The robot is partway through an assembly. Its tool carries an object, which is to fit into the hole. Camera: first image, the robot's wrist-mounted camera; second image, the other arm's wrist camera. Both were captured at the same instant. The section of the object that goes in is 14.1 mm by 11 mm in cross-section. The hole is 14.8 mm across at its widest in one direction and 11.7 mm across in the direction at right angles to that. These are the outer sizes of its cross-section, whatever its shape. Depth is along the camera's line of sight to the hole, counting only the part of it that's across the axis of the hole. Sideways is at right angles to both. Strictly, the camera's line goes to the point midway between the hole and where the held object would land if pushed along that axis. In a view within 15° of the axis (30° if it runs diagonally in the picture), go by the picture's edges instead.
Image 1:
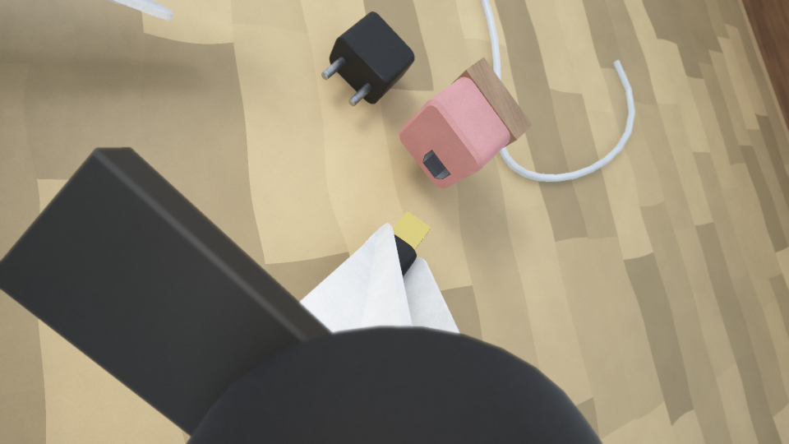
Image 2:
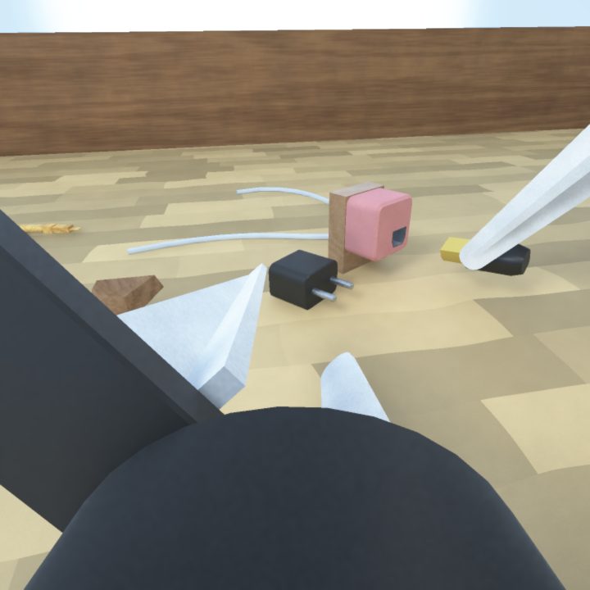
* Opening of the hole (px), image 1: (435, 166)
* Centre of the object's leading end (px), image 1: (416, 224)
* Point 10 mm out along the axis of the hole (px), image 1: (422, 176)
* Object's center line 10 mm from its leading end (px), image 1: (406, 237)
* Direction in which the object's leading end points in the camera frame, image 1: [0.54, -0.65, 0.54]
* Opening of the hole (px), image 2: (398, 237)
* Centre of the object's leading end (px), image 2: (445, 249)
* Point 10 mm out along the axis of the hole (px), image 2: (411, 241)
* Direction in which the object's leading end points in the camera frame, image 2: [-0.73, -0.21, 0.65]
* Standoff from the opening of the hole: 27 mm
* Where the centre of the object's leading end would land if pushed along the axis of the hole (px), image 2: (411, 239)
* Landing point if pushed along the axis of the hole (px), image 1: (447, 194)

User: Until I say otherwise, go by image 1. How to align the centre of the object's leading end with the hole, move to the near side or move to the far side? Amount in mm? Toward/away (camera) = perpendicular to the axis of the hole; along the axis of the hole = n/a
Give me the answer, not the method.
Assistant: 8 mm to the near side

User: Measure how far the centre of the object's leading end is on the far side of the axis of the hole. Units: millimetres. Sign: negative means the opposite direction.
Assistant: 8

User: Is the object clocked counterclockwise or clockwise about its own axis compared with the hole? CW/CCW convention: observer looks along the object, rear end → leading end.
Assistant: Counterclockwise

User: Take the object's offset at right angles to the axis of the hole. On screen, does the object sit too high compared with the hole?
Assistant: No

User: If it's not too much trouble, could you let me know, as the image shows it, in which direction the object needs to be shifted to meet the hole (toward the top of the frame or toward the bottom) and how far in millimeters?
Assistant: Toward the top of the frame, 15 mm

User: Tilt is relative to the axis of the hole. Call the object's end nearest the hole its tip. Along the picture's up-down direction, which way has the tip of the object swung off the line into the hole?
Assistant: Upward

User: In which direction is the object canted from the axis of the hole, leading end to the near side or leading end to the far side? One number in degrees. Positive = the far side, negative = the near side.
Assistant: 6

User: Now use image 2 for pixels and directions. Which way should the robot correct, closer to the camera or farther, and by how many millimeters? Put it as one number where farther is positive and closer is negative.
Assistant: -17 mm

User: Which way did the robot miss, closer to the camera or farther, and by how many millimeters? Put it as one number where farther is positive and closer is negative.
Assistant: +17 mm
